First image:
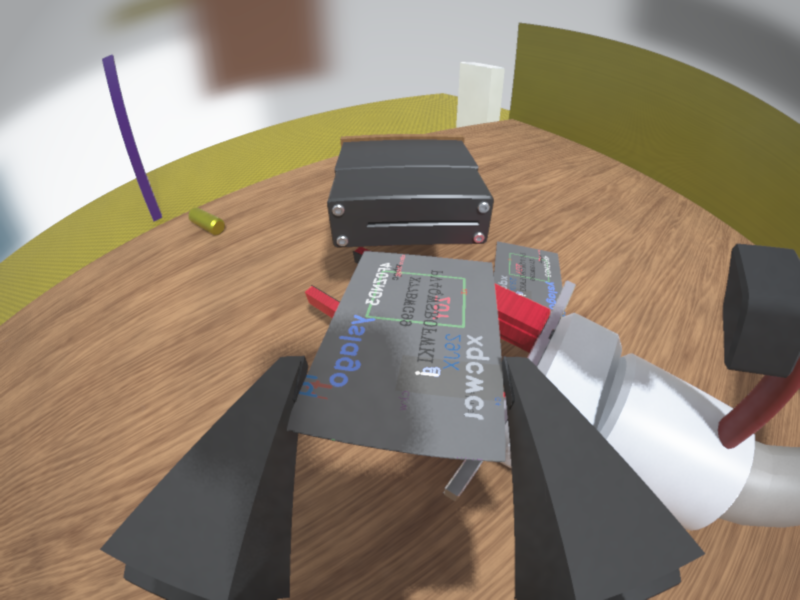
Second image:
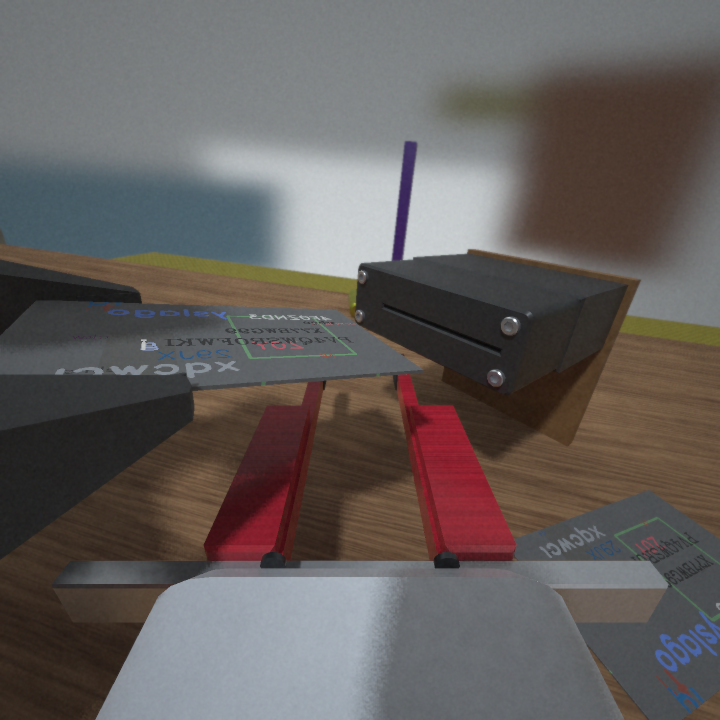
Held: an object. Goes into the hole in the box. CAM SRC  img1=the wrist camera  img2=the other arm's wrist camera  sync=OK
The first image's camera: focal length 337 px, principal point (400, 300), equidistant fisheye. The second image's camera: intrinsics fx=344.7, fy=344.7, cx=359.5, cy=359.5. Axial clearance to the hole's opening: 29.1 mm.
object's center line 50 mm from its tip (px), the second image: (200, 336)
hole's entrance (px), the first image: (423, 223)
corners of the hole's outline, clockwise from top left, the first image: (369, 223), (476, 221), (475, 223), (370, 225)
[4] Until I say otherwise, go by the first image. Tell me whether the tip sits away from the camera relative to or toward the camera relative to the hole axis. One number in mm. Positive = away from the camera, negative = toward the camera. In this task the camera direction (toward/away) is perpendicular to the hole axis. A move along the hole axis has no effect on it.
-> -2
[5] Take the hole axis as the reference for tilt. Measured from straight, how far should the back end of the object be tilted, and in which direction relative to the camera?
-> 8°, away from the camera
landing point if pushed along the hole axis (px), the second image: (430, 321)
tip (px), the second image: (371, 335)
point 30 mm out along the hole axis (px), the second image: (371, 341)
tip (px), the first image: (427, 257)
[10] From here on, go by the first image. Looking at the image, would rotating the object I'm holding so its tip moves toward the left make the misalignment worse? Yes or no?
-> No
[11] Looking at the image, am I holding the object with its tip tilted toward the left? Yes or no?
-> No
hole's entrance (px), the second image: (432, 325)
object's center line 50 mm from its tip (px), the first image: (411, 342)
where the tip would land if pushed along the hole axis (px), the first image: (421, 220)
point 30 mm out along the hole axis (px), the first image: (430, 260)
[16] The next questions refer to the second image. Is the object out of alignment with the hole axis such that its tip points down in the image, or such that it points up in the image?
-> down
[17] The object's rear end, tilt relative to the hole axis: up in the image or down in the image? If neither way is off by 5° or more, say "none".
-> up
